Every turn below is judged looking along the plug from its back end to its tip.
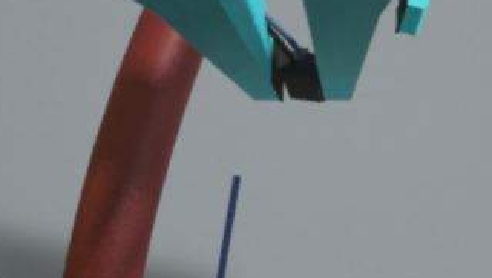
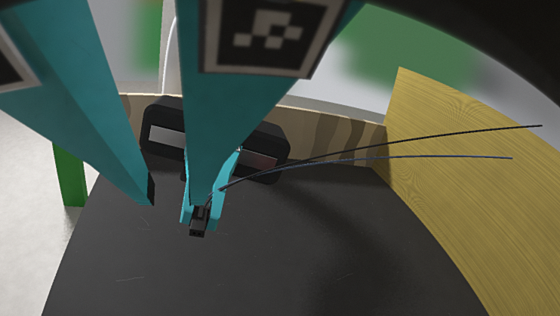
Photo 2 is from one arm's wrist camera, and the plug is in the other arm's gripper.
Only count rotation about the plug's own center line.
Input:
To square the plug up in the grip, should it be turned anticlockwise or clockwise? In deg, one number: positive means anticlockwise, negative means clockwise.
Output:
8

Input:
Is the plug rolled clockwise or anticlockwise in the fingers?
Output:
clockwise
